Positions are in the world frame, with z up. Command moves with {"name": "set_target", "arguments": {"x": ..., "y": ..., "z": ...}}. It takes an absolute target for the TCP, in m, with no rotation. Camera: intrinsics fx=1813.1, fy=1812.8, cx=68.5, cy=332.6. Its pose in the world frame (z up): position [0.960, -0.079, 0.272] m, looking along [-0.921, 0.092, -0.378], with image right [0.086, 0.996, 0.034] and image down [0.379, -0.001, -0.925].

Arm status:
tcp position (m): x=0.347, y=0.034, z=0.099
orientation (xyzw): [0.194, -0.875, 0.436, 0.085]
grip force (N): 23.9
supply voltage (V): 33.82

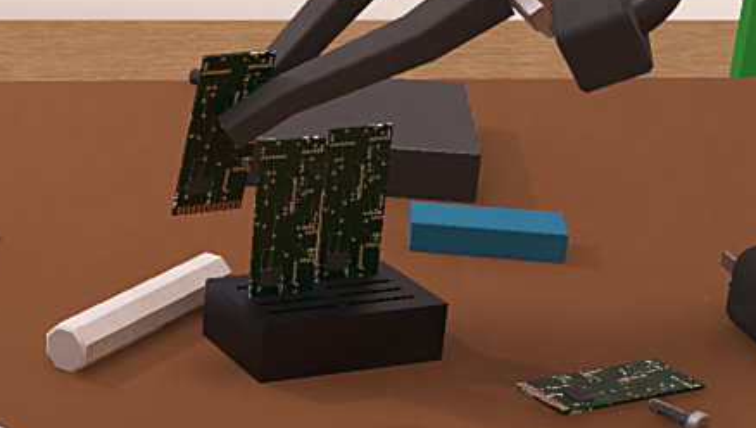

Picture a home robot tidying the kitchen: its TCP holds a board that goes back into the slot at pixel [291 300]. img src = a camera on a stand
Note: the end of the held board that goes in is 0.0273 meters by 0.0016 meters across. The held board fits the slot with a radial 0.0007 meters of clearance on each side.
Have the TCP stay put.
{"name": "set_target", "arguments": {"x": 0.347, "y": 0.034, "z": 0.099}}
